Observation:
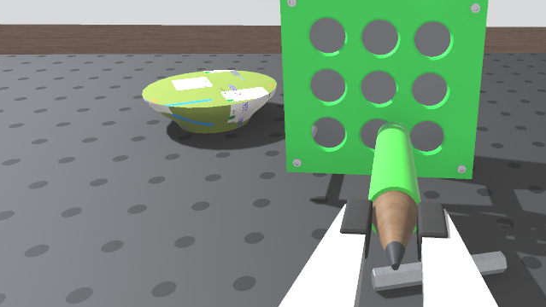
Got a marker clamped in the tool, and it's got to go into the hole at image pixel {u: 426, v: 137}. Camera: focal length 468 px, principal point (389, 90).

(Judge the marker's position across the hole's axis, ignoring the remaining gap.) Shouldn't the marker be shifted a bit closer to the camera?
No

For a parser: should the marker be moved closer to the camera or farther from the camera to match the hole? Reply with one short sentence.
It should be moved farther from the camera.

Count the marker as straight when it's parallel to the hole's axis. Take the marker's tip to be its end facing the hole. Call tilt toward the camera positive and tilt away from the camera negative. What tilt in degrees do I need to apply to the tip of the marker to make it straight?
+10°

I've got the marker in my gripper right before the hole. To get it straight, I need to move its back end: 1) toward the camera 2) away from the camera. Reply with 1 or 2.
2

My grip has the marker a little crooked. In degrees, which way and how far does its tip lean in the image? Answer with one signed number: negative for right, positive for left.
2°

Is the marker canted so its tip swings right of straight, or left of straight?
Left

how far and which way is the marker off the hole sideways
16 mm left

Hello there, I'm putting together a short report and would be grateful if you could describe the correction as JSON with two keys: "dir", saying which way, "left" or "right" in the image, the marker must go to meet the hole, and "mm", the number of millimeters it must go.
{"dir": "right", "mm": 16}
